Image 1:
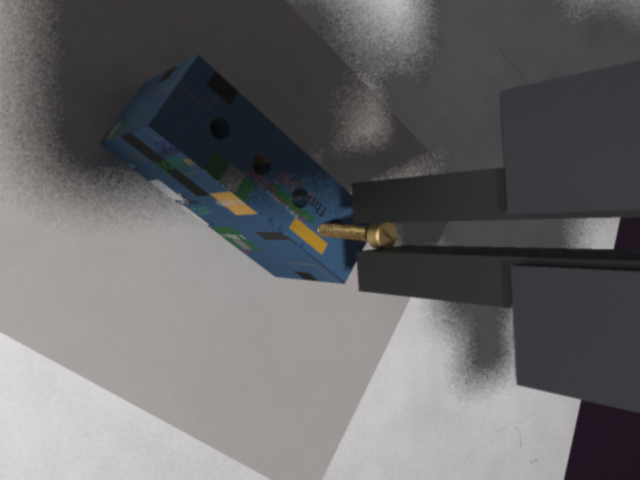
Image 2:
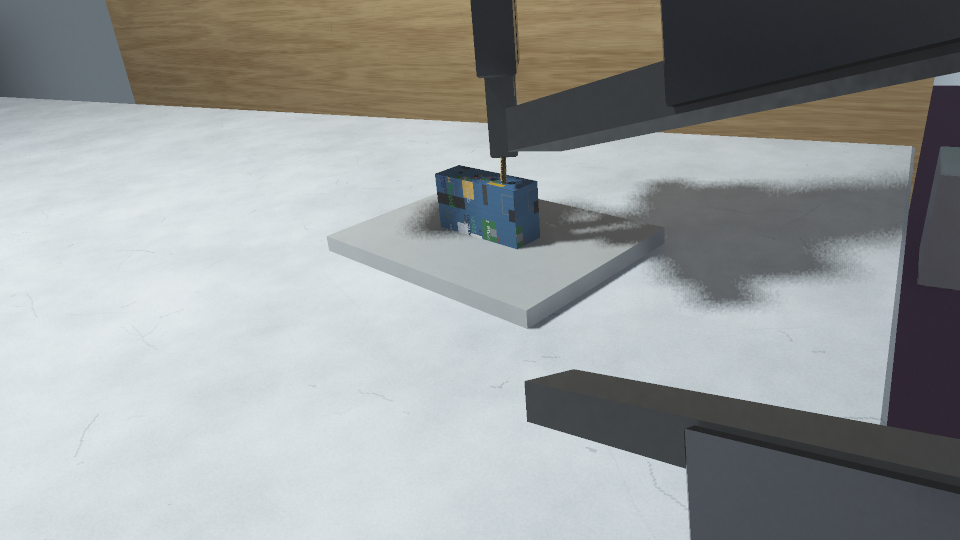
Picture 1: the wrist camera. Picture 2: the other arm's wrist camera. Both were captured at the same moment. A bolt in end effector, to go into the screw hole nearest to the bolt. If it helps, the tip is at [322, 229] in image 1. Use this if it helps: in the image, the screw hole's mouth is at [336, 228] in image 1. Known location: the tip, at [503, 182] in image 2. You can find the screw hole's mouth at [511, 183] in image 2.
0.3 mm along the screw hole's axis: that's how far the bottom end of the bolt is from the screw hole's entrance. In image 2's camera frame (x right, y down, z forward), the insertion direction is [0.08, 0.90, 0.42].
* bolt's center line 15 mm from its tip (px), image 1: [368, 233]
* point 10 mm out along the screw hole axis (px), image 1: [364, 228]
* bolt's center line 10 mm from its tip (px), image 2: [503, 163]
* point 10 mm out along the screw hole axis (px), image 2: [510, 163]
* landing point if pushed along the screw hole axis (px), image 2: [503, 183]
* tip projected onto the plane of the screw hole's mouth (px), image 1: [321, 229]
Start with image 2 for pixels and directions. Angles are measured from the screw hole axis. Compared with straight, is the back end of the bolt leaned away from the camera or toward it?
Toward the camera
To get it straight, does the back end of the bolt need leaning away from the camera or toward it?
Away from the camera
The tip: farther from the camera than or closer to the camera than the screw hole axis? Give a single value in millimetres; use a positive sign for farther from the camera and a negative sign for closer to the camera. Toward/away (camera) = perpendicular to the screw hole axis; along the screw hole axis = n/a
0.3
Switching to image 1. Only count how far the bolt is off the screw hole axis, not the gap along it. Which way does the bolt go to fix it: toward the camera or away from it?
Away from the camera, 3.9 mm.
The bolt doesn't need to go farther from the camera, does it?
Yes, it does.
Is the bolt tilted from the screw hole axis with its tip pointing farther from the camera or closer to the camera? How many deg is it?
3.3 deg closer
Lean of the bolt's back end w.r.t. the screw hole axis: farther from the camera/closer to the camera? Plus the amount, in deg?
3.3 deg farther
